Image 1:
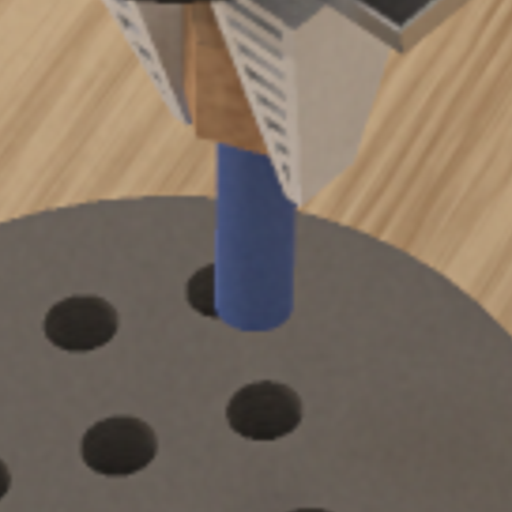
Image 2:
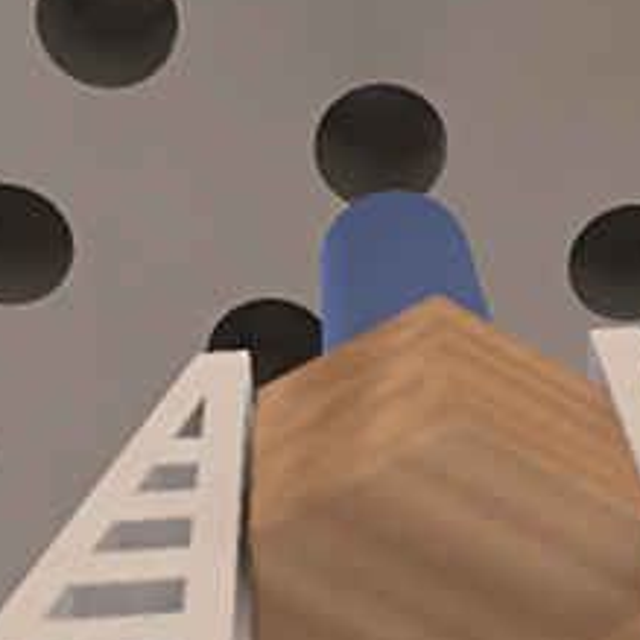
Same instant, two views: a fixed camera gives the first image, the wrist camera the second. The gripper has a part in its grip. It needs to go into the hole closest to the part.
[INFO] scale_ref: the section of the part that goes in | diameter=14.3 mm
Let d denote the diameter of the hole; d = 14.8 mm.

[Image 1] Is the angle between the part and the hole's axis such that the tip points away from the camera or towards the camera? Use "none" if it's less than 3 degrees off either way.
towards
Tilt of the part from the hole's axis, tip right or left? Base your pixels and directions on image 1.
left
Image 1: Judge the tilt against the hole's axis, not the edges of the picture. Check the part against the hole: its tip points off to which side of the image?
Left
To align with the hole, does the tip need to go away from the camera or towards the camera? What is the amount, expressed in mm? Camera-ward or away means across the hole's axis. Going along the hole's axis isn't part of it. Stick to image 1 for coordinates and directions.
0.0 mm
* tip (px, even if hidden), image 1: [254, 307]
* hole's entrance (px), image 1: [264, 410]
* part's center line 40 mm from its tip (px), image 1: [257, 143]
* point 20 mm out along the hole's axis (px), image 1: [257, 341]
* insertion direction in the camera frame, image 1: [0.02, 0.62, 0.78]
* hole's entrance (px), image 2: [381, 148]
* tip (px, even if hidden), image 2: [395, 261]
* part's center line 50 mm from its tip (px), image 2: [431, 486]
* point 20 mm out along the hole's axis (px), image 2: [390, 220]
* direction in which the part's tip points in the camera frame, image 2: [-0.08, -0.37, 0.93]
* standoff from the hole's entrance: 29.8 mm
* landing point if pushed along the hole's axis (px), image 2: [380, 148]
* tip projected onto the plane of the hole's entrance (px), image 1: [264, 410]
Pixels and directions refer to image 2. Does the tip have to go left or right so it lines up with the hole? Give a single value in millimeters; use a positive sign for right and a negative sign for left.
0.0
